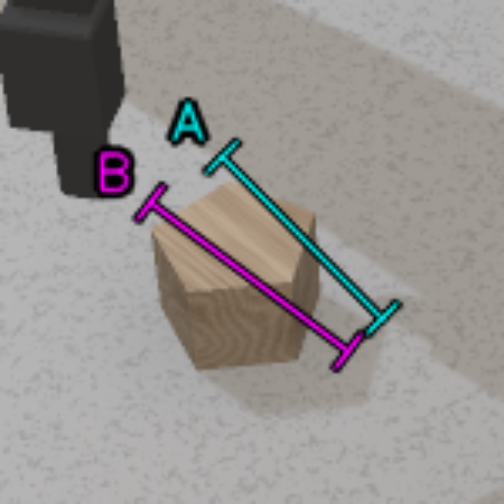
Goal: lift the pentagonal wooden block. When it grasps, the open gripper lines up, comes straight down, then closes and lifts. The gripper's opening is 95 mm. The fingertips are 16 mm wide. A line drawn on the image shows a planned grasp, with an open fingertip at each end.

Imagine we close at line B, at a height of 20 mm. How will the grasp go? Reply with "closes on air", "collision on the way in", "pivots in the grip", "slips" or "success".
success
